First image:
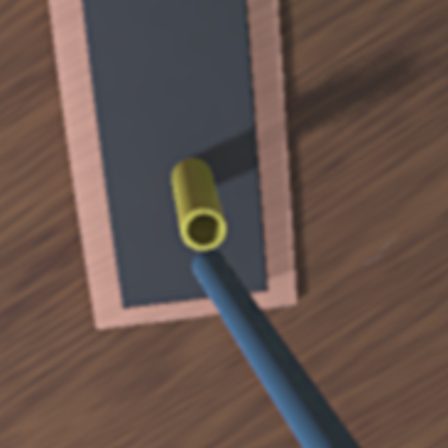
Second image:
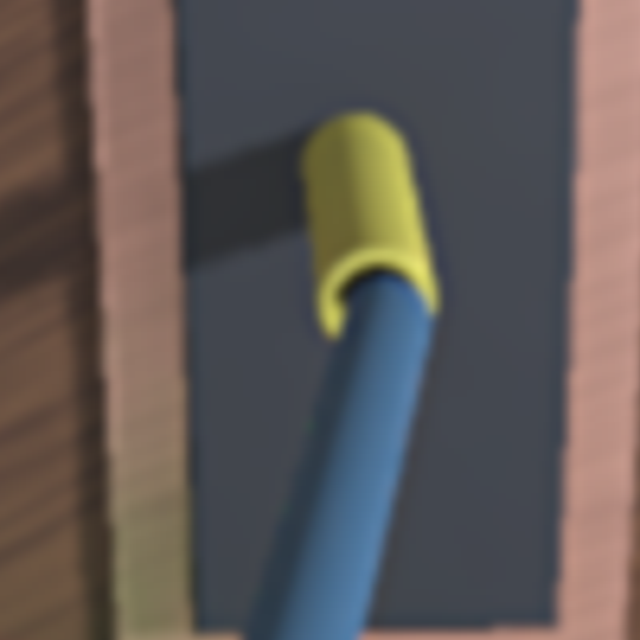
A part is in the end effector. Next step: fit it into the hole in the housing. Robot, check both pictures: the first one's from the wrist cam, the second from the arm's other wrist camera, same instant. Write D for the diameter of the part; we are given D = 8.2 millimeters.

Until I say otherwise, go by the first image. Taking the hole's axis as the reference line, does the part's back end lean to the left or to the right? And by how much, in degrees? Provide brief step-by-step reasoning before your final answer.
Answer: Leading end at [209, 264]
50 mm back along its center line: [274, 362]
If it were straight, that would be at [232, 368]
The difference has a component of 41.9 px to the right
At about 5.11 px/mm, that's 41.9 / 5.11 = 8.2 mm
Its back end leans asin(8.2 / 50) = 9° that way, so its leading end points to the left
Answer: 9° right

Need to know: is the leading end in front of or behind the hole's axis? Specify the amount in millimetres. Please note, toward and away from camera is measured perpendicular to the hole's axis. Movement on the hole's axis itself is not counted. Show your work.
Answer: The first image: leading end at [209, 264], hole at [204, 229]
The second image: leading end at [387, 317], hole at [376, 305]
Let g be the gap along the axis, d the offset away from the first image's camera, and s the offset to the right in the first image
s ≈ -0.7 mm
In the first image it looks 8.5 mm out along the axis: 0.39 g + 0.92 d = 8.5
In the second image it looks 1.3 mm out along the axis: 0.39 g - 0.92 d - 0.02 s = 1.3
Solving: g = 12.5 mm, d = 3.9 mm
Answer: 3.9 mm behind

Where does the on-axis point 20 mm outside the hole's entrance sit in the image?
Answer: [211, 262]

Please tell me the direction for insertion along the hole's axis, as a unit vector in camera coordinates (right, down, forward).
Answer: [-0.15, -0.41, 0.90]

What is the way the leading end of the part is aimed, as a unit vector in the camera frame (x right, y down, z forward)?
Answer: [-0.31, -0.38, 0.87]

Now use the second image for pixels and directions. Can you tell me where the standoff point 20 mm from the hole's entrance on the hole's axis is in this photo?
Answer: [389, 391]

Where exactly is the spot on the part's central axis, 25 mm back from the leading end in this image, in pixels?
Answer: [356, 434]

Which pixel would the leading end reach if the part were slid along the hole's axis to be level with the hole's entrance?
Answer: [379, 266]

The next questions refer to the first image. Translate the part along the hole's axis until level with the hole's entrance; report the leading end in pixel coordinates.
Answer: [204, 244]
